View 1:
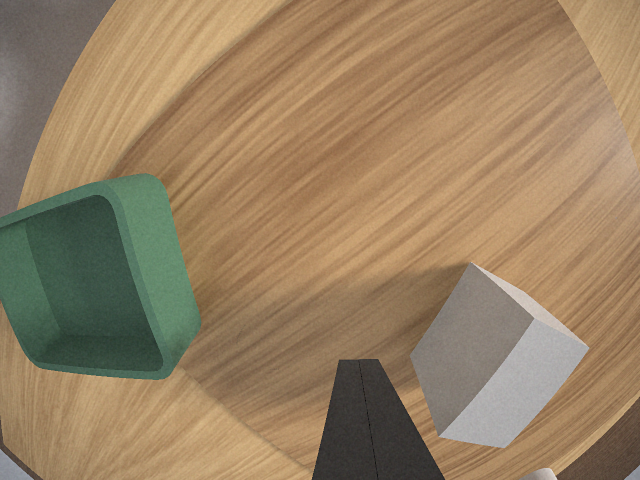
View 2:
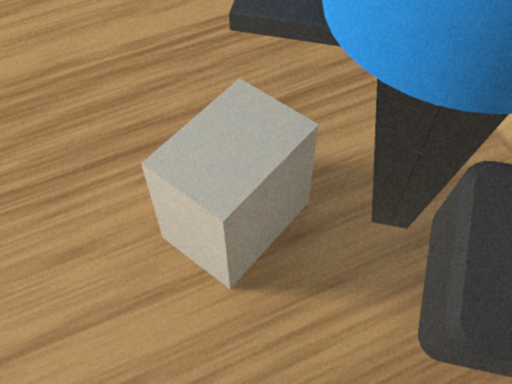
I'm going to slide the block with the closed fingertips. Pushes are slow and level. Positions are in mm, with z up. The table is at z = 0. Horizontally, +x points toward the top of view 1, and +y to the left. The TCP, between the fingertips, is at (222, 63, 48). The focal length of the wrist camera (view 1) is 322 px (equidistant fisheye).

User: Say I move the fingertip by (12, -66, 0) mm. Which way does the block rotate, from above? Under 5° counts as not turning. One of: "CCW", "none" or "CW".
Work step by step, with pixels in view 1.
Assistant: The push goes from (357, 363) to (533, 321).
In view 1, it goes mostly right.
The center of mass is at (491, 355). Projected to the push's height, it's at (510, 380).
The push's line passes above the center of mass.
Pushing right, above the center of mass, turns it clockwise.
Answer: CW

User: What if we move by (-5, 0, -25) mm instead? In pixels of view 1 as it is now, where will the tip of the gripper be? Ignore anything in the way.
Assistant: (352, 335)

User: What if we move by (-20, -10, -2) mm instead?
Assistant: (380, 400)
